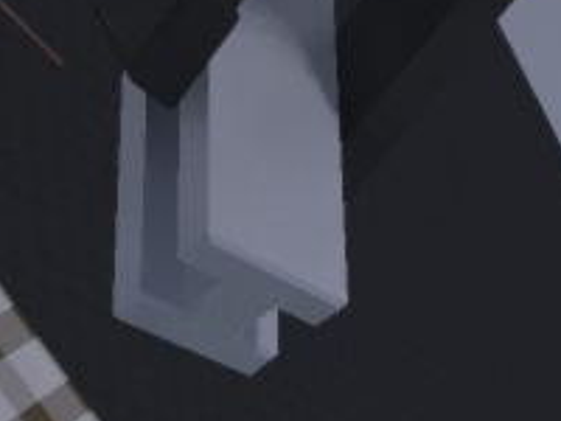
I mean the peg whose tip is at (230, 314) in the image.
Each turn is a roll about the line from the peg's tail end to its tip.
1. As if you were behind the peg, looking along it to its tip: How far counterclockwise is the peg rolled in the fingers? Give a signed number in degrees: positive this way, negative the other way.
-6.1

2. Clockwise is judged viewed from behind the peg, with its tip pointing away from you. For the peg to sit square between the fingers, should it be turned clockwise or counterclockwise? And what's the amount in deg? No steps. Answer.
Counterclockwise, 6.1°
